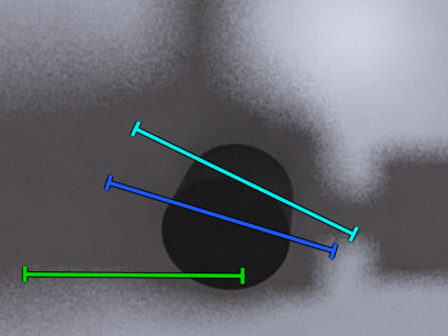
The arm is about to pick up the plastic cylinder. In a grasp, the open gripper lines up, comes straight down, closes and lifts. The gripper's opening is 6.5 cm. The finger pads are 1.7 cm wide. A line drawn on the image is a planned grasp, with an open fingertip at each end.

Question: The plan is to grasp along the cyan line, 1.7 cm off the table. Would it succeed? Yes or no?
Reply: Yes
